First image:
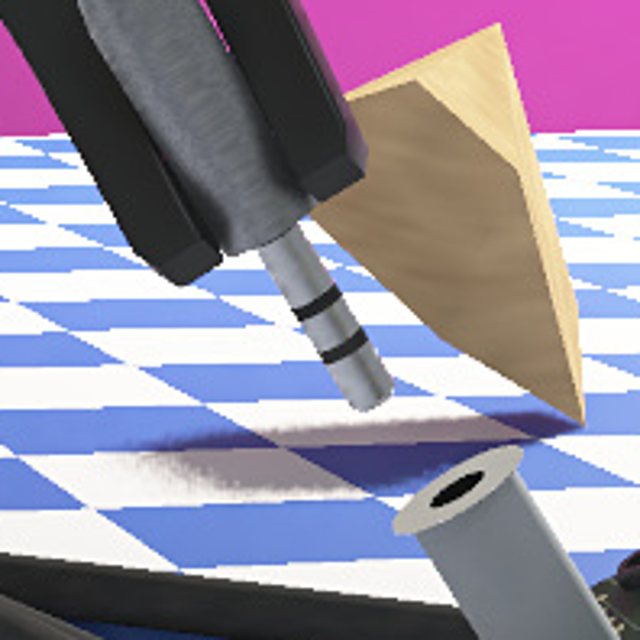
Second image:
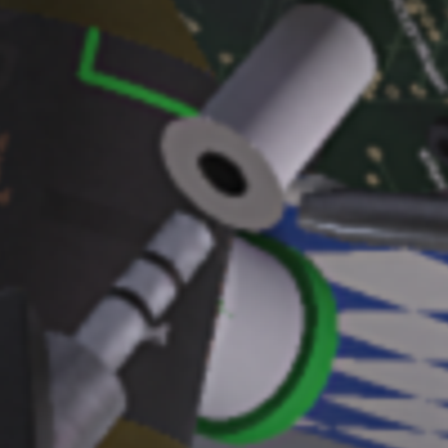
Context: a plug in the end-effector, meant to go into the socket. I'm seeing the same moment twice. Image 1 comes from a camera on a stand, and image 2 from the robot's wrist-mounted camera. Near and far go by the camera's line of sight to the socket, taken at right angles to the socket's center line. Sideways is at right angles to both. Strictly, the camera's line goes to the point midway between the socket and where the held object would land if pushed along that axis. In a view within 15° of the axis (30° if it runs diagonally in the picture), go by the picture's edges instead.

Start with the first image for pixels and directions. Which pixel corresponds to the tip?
(377, 402)
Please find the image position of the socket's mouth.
(457, 490)
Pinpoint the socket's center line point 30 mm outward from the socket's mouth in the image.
(223, 113)
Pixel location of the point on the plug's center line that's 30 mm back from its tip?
(147, 22)
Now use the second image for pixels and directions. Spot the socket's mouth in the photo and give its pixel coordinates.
(222, 173)
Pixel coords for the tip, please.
(194, 228)
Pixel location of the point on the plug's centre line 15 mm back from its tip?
(68, 386)
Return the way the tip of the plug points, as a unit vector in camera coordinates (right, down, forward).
[0.52, -0.56, 0.65]
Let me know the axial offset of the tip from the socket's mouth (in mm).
7.3 mm
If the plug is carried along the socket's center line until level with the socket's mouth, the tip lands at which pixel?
(250, 160)
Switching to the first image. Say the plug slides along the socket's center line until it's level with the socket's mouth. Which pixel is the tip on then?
(432, 490)
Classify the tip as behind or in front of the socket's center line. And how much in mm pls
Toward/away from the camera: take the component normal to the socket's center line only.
Behind, 3.3 mm
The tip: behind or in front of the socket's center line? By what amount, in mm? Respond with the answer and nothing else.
Behind, 3.3 mm
